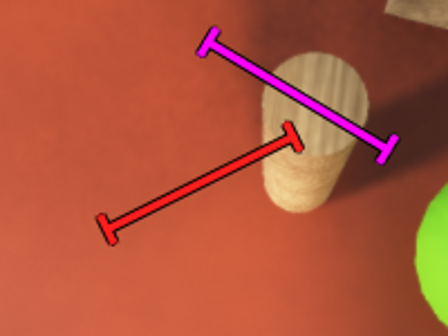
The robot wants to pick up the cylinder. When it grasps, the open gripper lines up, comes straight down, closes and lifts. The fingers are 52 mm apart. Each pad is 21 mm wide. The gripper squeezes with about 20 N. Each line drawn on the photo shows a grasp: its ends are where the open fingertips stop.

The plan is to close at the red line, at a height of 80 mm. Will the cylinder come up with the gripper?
No.
